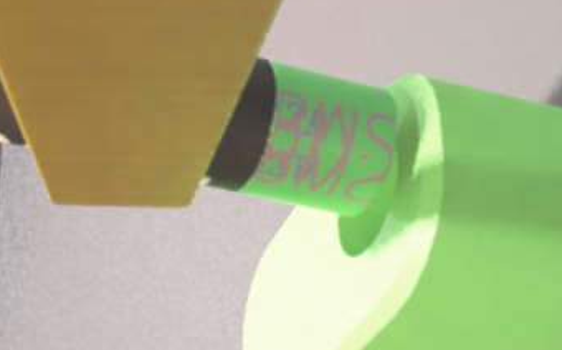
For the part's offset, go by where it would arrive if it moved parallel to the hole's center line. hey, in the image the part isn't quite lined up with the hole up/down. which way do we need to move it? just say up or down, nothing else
down

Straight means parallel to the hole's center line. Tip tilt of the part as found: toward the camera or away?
As found, the tip is tilted 3° away from the camera.

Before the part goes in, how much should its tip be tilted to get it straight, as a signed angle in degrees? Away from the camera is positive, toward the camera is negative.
-3°

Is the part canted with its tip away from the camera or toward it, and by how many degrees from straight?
Tip away from the camera, 3°

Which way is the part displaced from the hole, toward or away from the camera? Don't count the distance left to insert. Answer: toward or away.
toward

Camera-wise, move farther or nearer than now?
Farther
